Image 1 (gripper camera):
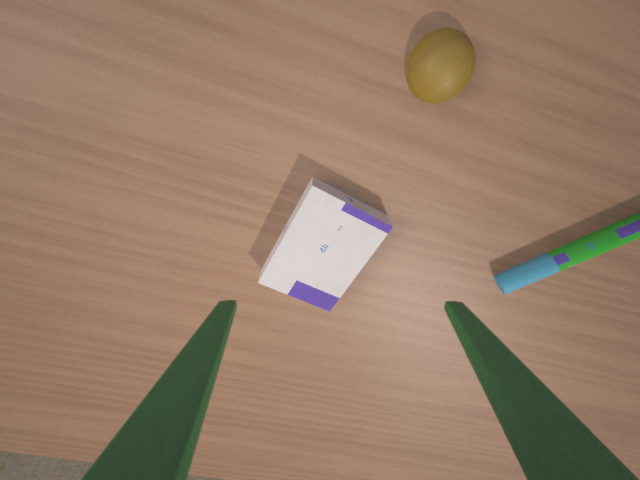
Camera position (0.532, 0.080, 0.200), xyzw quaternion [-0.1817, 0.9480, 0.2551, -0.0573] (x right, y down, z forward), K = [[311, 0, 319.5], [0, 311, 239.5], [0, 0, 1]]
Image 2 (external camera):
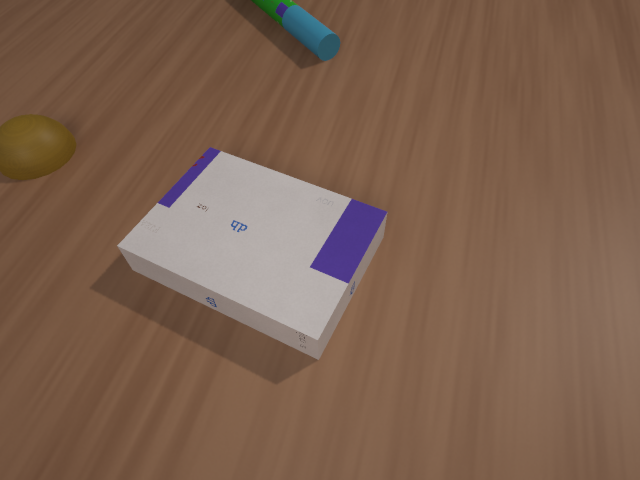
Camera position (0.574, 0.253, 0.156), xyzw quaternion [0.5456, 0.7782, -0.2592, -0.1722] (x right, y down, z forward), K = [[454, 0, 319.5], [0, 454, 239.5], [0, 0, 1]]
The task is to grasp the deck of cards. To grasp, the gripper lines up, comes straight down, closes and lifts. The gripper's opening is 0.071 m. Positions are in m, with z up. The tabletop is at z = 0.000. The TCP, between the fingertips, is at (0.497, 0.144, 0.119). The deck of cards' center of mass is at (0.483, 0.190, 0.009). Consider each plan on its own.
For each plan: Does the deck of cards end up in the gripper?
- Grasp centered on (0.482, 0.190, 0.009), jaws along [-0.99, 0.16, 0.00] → Yes.
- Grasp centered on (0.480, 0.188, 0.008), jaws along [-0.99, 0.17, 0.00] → Yes.
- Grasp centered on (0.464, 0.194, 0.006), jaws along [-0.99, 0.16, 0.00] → No.
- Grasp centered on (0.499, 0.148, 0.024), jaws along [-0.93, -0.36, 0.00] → No.
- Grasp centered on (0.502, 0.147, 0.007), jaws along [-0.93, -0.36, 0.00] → No.
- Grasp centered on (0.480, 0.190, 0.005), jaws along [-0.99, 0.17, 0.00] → Yes.
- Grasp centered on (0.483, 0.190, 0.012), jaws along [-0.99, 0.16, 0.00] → Yes.
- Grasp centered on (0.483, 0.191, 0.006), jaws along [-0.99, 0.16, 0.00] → Yes.
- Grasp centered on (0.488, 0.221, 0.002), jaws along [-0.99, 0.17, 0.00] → Yes.
